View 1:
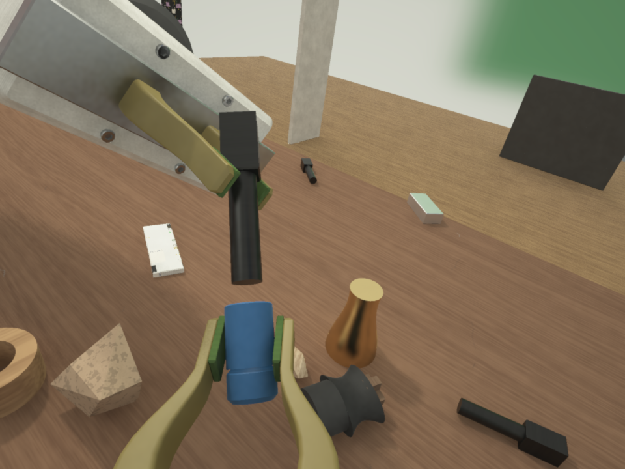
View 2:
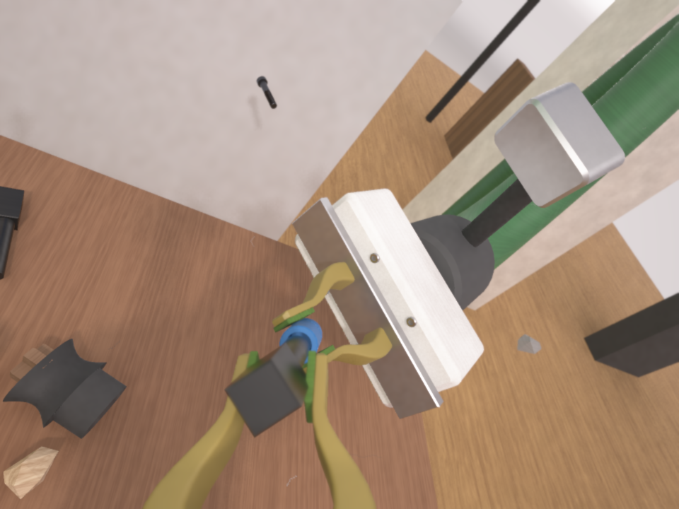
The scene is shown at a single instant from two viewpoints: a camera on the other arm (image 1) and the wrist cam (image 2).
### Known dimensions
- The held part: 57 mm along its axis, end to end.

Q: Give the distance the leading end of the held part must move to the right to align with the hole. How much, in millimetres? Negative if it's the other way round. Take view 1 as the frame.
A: 0
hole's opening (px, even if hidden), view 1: [248, 304]
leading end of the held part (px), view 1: [247, 282]
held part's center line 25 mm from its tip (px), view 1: [243, 206]
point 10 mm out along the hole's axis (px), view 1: [246, 272]
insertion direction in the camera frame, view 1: [0.10, 0.95, -0.28]
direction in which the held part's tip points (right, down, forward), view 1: [0.10, 0.95, -0.28]
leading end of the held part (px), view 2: [296, 348]
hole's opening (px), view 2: [298, 345]
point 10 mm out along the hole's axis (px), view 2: [294, 350]
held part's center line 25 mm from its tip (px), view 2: [285, 364]
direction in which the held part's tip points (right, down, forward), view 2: [0.02, 0.04, 1.00]
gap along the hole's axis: 7 mm
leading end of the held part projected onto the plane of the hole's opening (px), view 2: [298, 345]
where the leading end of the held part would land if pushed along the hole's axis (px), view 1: [248, 304]
